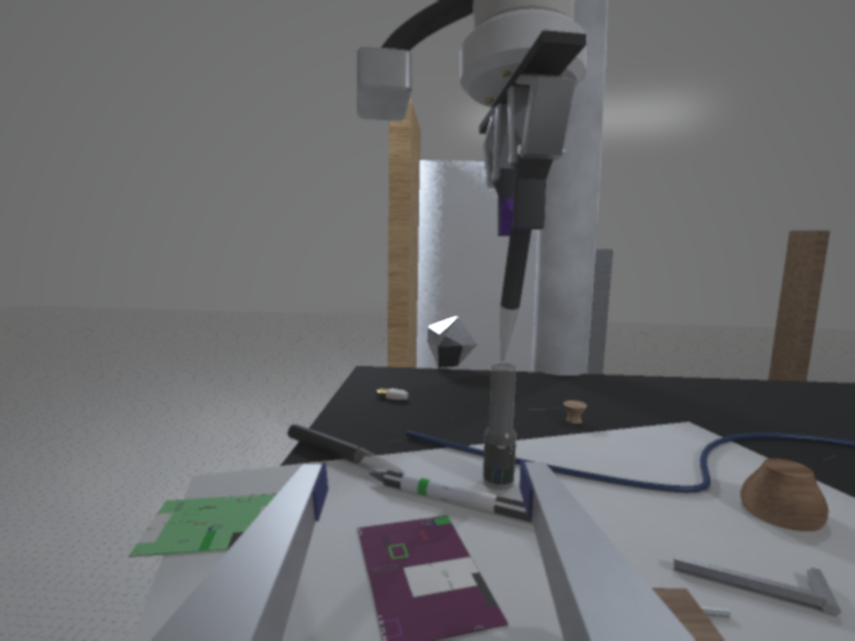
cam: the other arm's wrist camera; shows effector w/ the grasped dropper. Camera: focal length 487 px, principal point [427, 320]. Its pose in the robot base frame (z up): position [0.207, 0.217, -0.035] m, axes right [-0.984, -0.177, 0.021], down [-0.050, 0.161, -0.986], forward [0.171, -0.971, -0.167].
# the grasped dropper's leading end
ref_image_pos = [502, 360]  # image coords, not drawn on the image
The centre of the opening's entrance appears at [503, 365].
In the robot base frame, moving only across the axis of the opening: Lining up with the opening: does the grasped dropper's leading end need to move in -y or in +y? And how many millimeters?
Hard to tell from this view: somewhere between 4 mm -y and 10 mm +y. A closer look or another angle would help.

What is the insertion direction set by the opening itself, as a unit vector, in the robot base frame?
[0.00, 0.00, -1.00]

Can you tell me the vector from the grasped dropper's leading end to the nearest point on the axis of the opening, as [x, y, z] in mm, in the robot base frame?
[-1.4, 4.4, 0.0]

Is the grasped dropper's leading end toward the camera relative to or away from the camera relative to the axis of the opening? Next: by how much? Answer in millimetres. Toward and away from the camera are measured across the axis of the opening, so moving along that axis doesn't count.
Hard to tell from this view: somewhere between 7 mm toward and 8 mm away. A closer look or another angle would help.

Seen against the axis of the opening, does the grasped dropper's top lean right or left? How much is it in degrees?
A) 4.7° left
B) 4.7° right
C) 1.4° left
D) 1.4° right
B

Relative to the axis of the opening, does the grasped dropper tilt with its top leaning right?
Yes

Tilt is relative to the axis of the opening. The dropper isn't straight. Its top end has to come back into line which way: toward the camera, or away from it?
away
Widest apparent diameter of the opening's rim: 19 px
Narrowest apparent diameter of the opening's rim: 5 px
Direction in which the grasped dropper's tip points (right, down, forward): [-0.05, 0.88, 0.47]
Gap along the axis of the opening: 2 mm
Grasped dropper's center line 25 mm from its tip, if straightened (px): [503, 323]
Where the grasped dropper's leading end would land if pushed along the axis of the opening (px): [501, 363]
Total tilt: 18.6°
